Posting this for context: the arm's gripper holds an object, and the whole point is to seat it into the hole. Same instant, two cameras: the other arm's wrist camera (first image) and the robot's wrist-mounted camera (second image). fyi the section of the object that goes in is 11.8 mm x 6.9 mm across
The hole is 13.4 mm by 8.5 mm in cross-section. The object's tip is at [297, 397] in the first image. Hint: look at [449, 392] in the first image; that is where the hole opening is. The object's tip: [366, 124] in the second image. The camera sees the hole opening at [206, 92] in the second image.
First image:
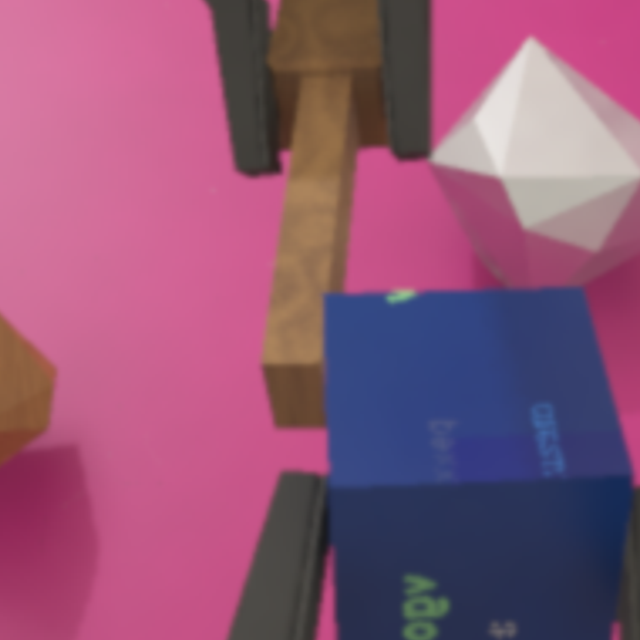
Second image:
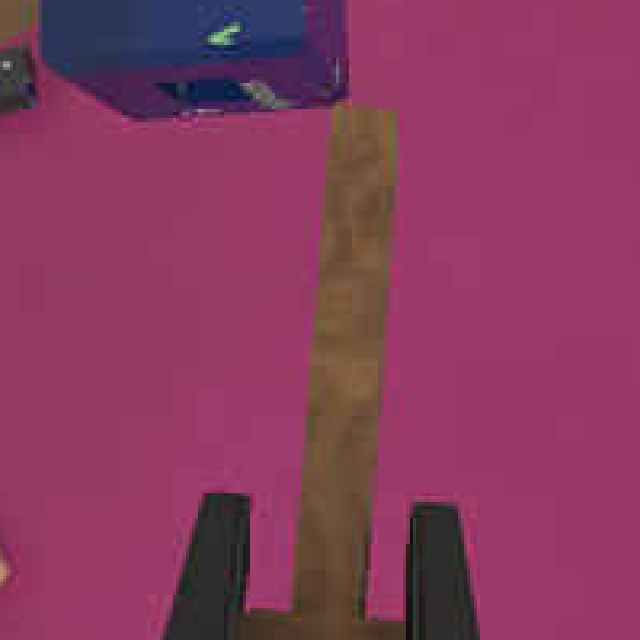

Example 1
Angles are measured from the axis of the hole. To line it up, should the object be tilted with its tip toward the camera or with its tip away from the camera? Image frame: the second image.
Tilt it 9° with its tip toward the camera.

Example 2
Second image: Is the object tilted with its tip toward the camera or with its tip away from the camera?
It's tilted 9° with its tip away from the camera.

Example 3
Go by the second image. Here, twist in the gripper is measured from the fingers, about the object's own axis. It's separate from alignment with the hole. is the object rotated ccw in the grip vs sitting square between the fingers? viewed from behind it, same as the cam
yes

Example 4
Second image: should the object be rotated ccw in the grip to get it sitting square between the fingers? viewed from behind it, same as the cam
no

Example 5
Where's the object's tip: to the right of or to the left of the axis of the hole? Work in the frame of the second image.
Right

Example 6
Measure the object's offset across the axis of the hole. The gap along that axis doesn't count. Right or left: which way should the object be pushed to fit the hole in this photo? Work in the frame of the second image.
It should be pushed to the left.

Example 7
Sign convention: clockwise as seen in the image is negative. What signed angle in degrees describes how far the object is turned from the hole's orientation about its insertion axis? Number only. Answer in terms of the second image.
-5
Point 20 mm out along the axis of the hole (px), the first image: [435, 291]
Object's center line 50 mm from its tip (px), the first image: [329, 125]
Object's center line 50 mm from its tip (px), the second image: [331, 581]
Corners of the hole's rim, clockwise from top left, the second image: [152, 83], [230, 76], [256, 100], [184, 106]
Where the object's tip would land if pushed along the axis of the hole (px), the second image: [365, 86]
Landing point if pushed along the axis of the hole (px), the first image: [297, 421]

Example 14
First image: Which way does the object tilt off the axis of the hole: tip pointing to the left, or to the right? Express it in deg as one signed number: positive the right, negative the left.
-6

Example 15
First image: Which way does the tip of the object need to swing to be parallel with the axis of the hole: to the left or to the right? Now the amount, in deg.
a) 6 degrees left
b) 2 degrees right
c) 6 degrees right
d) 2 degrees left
c
